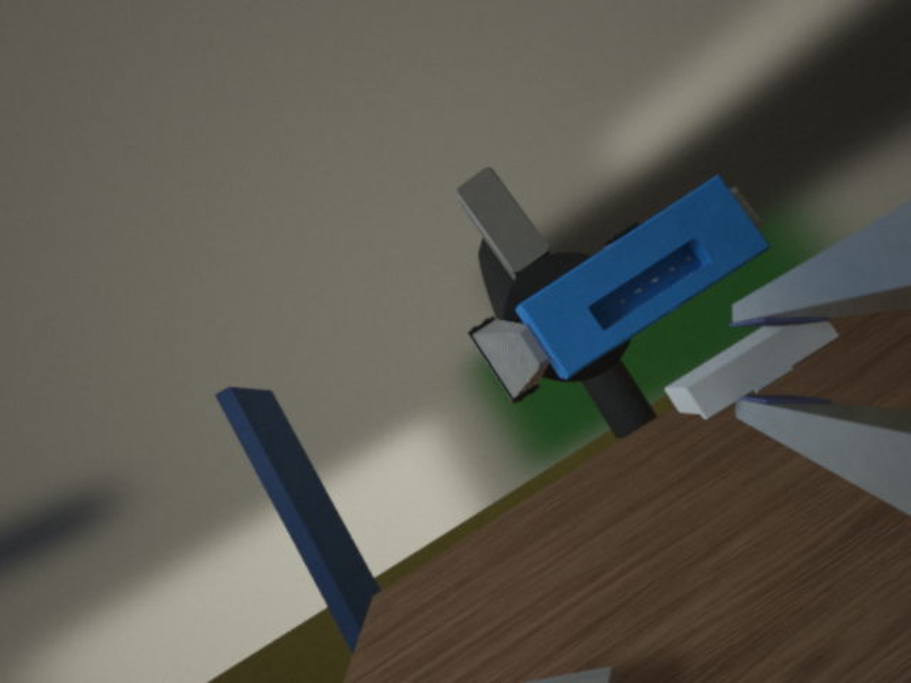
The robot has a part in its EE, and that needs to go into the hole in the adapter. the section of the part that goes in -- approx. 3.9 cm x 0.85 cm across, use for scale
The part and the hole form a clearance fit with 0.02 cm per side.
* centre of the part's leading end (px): (728, 365)
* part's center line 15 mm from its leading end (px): (759, 362)
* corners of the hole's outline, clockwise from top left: (587, 307), (695, 236), (712, 260), (603, 331)
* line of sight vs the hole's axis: 20 deg
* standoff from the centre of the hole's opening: 0.61 cm
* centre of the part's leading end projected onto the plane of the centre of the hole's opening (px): (717, 365)
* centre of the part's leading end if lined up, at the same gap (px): (656, 280)
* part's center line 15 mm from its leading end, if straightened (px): (757, 366)

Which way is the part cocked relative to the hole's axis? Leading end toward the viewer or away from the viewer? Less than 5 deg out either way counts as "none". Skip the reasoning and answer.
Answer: none

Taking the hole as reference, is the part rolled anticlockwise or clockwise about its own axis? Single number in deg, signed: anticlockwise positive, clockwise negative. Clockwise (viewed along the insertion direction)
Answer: -2

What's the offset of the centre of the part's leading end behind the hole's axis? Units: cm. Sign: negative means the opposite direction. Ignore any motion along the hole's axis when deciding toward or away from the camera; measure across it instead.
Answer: 1.47

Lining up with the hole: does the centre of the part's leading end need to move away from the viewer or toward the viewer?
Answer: toward

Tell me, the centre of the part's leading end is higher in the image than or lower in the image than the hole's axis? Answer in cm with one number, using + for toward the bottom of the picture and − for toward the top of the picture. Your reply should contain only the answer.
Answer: 2.84

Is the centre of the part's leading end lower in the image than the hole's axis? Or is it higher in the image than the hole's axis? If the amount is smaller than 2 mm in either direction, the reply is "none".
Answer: lower

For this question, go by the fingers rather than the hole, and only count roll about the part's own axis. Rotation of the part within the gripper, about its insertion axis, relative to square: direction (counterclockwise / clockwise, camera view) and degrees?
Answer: counterclockwise, 31°

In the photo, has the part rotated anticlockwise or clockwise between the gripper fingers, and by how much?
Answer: It has rotated 31° anticlockwise between the fingers.

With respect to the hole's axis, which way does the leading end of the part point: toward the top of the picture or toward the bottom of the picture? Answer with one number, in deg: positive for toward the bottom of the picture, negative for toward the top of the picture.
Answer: 3
